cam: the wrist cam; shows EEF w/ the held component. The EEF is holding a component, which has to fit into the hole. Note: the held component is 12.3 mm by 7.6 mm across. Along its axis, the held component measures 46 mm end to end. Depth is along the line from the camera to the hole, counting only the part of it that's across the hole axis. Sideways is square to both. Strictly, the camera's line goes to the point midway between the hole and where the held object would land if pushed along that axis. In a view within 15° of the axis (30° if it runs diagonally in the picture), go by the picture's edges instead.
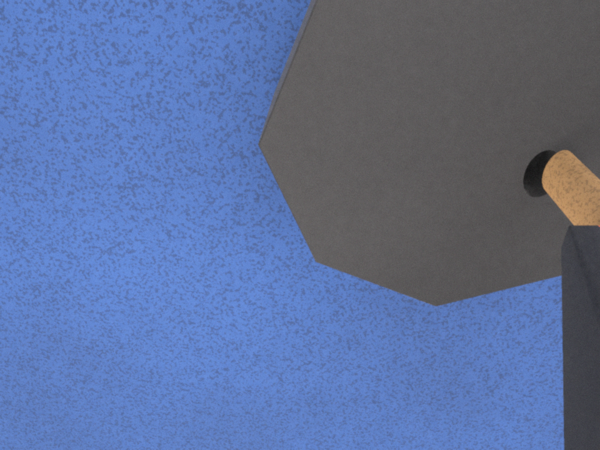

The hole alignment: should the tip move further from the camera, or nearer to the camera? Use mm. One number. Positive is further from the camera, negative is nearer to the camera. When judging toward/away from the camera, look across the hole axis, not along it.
0

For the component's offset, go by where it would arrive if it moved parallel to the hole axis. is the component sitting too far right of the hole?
yes

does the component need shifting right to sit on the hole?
no

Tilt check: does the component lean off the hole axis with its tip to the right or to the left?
Left

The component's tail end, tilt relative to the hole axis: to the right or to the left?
Right

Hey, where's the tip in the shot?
(558,172)

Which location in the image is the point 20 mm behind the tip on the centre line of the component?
(596,213)

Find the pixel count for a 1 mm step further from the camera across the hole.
3.2

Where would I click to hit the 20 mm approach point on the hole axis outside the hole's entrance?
(571,215)

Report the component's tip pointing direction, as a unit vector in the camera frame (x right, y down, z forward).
[0.00, -0.55, 0.84]

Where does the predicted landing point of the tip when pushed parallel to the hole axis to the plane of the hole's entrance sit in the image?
(553,165)
